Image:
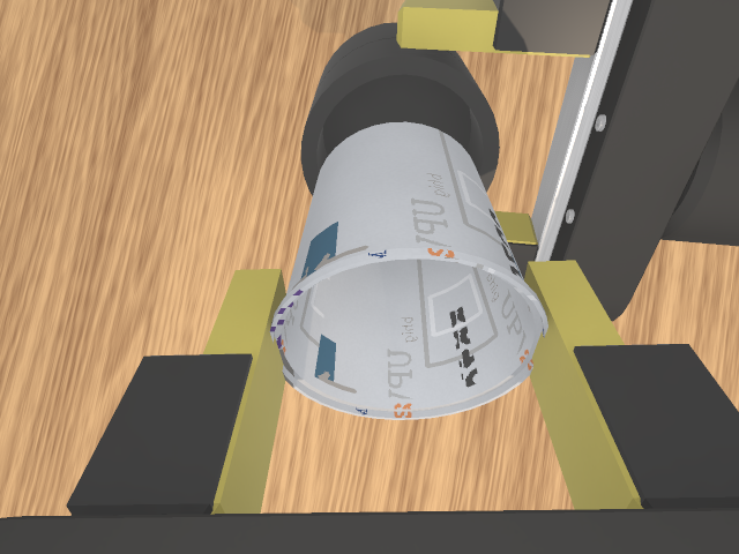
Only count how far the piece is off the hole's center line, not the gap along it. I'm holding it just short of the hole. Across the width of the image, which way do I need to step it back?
To the right.
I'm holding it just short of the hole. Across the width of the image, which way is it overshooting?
To the left.
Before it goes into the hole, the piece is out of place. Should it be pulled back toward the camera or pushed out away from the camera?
Pulled back
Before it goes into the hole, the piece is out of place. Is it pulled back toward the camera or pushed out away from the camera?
Pushed out
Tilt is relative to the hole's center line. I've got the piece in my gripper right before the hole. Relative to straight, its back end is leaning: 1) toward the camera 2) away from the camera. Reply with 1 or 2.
2
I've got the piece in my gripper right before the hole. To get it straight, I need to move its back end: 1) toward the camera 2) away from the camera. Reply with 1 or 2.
1
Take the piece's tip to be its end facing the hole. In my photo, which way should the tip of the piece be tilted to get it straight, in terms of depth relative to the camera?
Away from the camera
